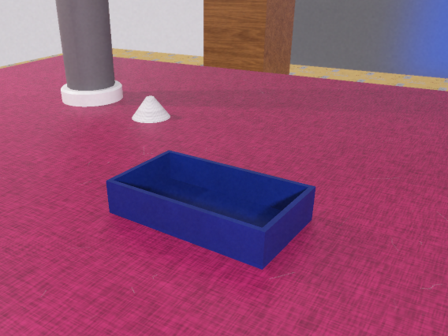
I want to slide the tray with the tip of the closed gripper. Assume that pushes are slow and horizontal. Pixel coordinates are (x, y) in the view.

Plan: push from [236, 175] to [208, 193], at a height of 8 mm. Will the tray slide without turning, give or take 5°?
No.
